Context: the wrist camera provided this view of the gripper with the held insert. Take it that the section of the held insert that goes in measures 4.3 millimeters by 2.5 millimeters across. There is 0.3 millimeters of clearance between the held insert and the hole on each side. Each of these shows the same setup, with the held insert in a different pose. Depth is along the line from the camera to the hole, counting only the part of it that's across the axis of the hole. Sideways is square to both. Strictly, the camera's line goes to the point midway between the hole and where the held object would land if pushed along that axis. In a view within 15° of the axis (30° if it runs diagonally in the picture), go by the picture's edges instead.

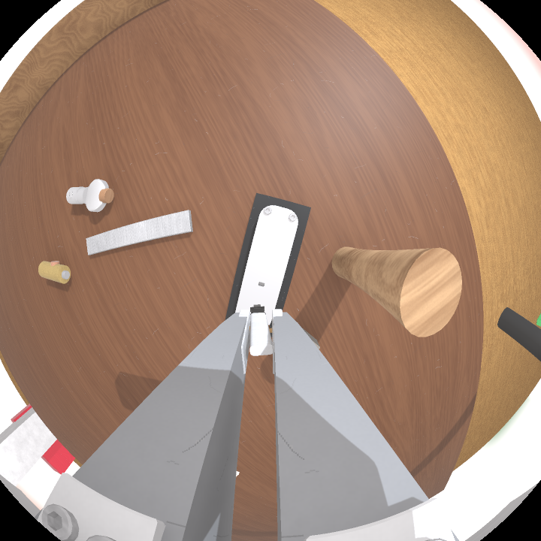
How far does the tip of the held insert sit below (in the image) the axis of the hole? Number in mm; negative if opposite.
+3.8

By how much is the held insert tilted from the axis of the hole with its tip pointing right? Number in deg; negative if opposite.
-5

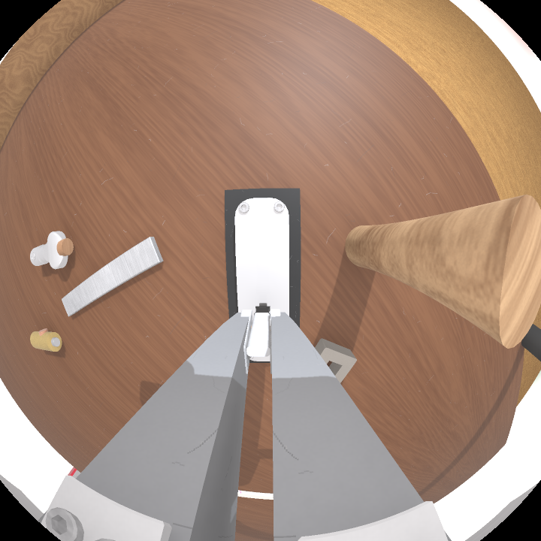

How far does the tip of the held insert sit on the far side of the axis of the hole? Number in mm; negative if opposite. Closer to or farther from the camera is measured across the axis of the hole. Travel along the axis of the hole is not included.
0.0

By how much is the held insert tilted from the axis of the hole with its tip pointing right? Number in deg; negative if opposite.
0

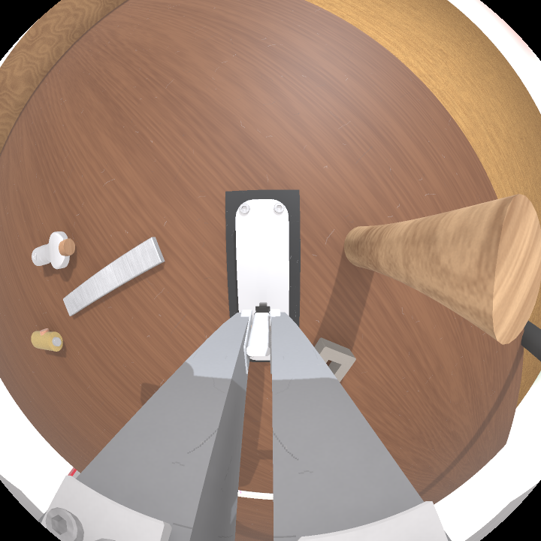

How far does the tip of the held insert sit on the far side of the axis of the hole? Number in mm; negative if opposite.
-0.2

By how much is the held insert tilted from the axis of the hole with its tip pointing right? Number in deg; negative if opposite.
0

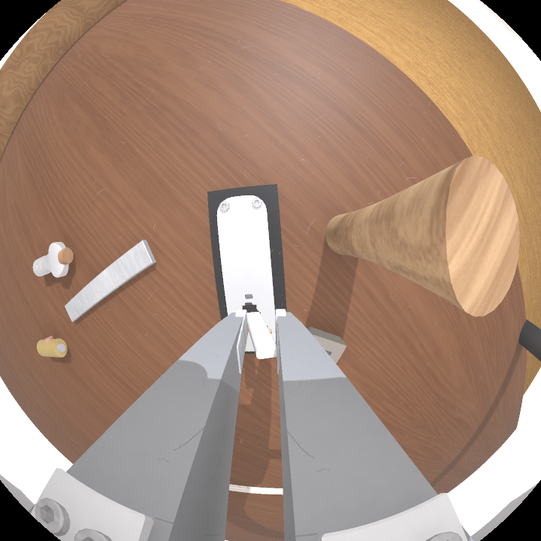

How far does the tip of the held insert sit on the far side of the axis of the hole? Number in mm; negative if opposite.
+2.0

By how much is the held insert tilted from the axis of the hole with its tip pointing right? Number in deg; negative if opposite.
-13

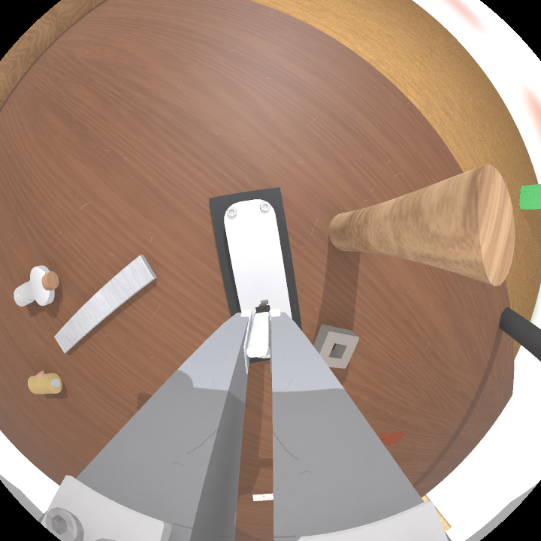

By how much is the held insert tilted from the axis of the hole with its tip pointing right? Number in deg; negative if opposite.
+8

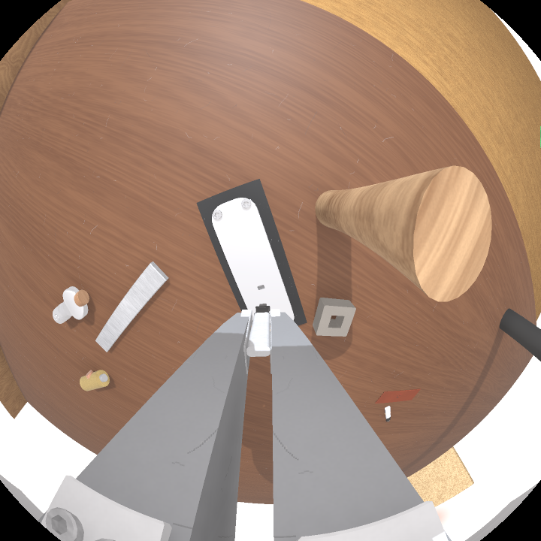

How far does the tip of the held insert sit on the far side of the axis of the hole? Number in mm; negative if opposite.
+0.9

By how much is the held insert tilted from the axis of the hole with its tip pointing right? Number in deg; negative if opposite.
+3

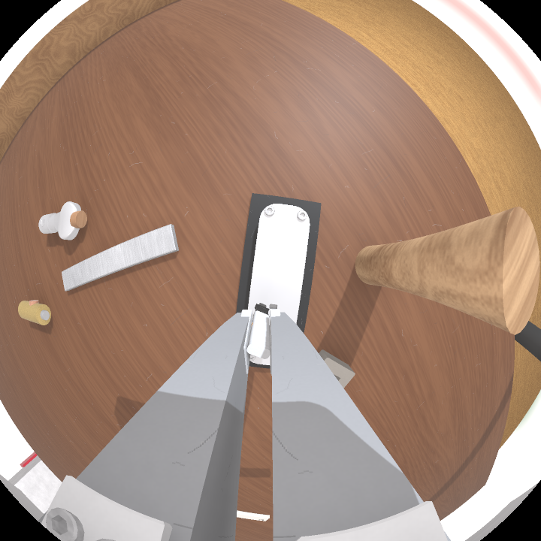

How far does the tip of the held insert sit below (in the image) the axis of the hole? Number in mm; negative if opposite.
-1.3

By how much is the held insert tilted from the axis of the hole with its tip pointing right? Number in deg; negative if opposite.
0

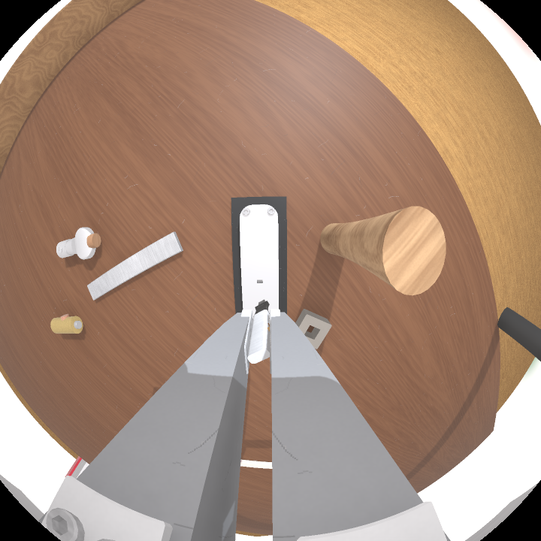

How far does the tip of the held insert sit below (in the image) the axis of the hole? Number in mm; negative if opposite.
+0.3

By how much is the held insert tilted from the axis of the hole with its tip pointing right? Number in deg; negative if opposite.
+1
